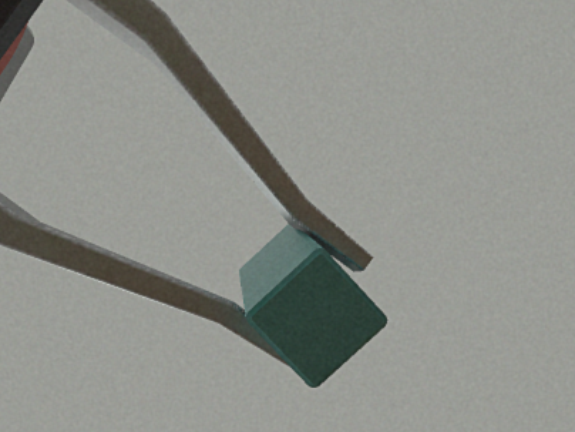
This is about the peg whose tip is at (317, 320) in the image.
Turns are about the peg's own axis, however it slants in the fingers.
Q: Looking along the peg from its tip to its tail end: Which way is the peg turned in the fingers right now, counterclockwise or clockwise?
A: clockwise
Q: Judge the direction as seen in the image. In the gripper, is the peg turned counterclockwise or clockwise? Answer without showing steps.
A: clockwise
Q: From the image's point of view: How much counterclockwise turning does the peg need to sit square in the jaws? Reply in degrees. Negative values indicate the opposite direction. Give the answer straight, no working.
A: 10
